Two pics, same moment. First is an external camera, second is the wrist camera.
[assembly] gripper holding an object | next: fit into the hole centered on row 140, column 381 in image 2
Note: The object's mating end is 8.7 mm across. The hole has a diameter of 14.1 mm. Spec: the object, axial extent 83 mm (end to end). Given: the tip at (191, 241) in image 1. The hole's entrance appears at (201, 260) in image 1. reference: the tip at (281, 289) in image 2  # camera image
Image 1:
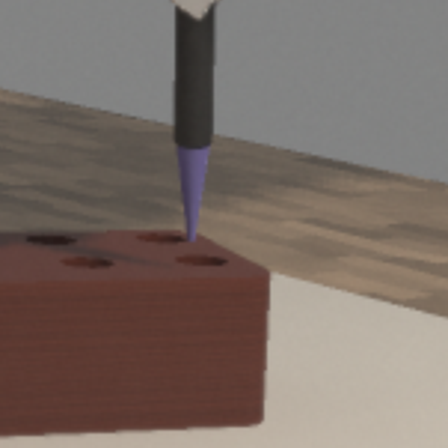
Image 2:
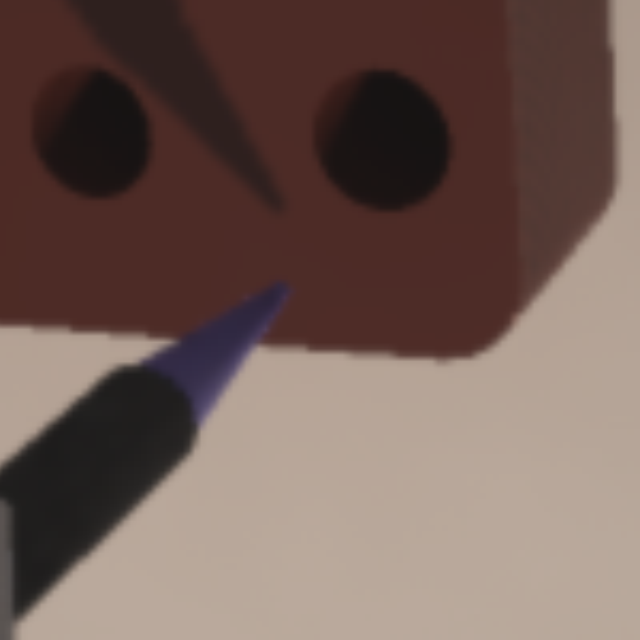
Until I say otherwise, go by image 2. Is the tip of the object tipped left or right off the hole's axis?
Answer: Right
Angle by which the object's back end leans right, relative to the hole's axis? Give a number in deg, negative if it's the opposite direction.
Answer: -3
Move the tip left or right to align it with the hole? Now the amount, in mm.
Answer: Right, 6.3 mm
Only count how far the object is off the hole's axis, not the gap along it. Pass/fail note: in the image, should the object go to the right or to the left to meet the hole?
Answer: To the right
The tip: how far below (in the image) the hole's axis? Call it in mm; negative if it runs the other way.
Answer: 13.9
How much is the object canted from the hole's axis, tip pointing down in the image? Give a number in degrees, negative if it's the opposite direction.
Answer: -6
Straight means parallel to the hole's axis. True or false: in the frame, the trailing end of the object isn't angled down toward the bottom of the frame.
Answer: False
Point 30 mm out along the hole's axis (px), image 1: (207, 146)
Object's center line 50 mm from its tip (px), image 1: (194, 49)
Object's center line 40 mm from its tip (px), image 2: (61, 494)
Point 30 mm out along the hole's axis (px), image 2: (256, 236)
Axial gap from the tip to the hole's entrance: 7.7 mm
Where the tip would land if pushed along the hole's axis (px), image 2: (312, 264)
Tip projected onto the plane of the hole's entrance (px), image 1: (189, 270)
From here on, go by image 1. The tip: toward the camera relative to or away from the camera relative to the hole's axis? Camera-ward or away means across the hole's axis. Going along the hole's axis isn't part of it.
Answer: Toward
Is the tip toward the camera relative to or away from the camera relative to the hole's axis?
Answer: Toward
